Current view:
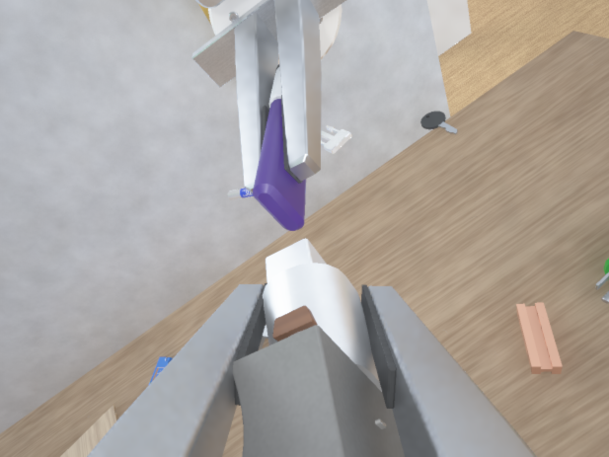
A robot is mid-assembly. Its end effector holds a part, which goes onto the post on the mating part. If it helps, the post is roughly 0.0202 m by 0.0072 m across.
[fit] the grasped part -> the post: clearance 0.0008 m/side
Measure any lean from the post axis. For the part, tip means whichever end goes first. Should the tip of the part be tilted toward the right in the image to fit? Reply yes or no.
yes
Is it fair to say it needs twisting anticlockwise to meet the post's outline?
Yes
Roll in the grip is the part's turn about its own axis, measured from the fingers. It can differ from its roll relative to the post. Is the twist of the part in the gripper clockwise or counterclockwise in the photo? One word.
counterclockwise
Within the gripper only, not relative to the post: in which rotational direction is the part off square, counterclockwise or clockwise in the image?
Counterclockwise
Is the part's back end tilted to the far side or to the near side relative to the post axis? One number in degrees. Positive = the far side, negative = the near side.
-7
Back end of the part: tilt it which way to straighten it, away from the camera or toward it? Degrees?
Away from the camera, 7°
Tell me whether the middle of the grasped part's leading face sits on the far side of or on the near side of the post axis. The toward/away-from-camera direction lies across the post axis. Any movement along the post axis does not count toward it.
Far side
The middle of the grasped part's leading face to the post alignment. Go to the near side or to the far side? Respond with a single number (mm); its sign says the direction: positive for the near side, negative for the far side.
12.9
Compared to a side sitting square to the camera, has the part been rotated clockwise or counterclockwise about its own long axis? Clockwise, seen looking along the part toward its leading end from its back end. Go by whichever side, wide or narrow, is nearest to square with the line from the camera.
Counterclockwise
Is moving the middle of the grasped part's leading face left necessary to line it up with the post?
Yes
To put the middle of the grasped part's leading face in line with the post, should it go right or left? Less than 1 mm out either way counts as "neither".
Left
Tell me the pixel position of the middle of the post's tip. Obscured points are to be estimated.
[278, 212]
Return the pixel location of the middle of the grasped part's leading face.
[307, 274]
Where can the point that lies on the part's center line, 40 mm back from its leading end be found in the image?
[337, 421]
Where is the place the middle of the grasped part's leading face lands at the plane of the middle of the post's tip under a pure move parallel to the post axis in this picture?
[308, 245]
